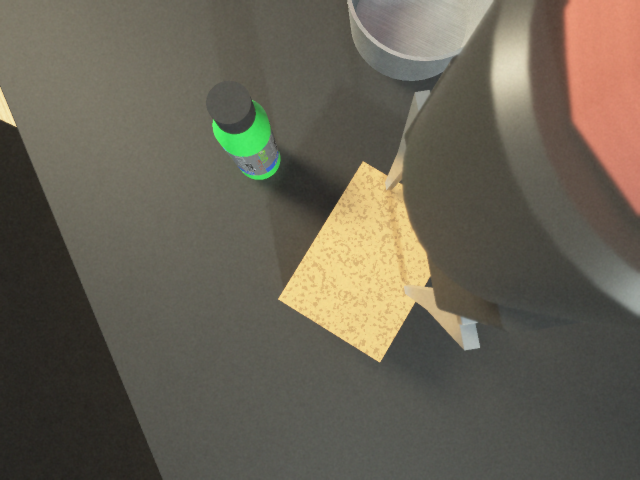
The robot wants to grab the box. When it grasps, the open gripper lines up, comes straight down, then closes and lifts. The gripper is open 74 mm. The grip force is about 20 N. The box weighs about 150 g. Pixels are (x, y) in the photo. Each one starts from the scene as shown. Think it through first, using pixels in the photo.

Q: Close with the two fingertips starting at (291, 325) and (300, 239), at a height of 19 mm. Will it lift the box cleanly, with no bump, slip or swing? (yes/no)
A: Way in: clear.
The fingers overlap it by 32 mm from their tips.
They meet a corner or a slope.
That's too steep for friction to hold.
Answer: no

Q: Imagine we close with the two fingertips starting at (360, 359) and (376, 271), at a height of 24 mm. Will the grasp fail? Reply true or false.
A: Way in: a finger hits the box at (380, 264).
Answer: true
